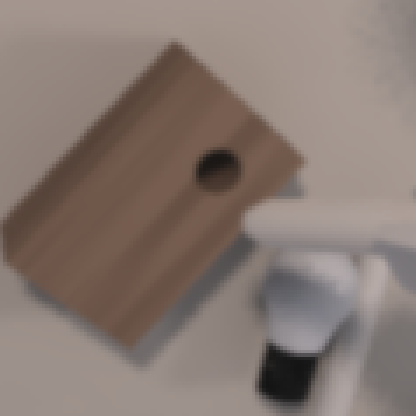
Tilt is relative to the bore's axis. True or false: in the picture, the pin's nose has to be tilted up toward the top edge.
True
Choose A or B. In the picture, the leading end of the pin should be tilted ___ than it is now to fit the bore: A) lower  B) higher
B
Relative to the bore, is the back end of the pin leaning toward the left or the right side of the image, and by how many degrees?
Toward the right side, 25 degrees
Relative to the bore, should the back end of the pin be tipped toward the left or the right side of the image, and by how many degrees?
Toward the left side, 25 degrees
